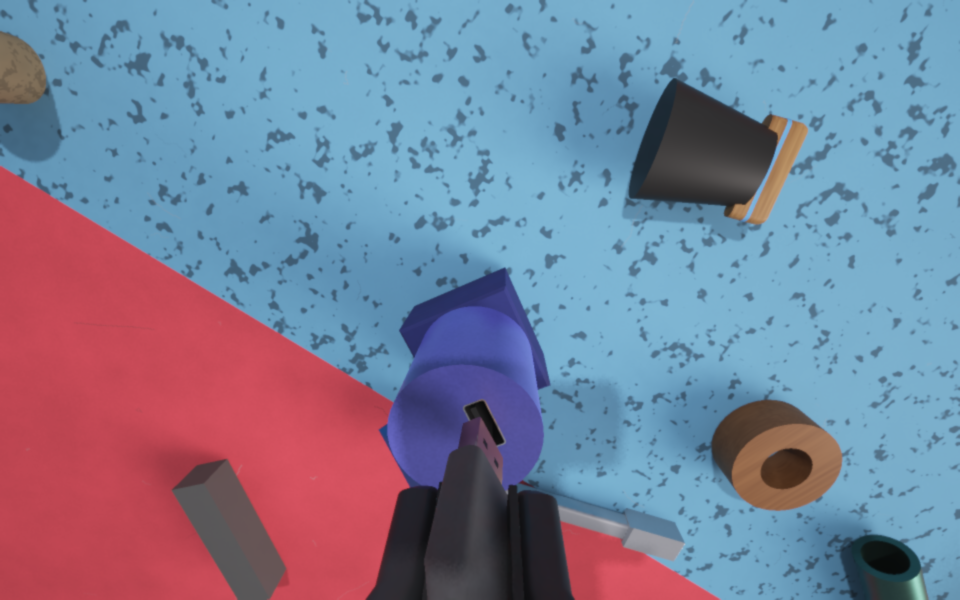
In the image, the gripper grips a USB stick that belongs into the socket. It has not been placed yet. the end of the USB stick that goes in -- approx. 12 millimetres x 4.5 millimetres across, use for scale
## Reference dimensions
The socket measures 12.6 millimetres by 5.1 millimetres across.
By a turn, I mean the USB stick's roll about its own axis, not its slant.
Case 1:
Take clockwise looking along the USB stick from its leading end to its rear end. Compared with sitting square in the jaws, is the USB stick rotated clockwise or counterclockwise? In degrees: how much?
Clockwise, 28°
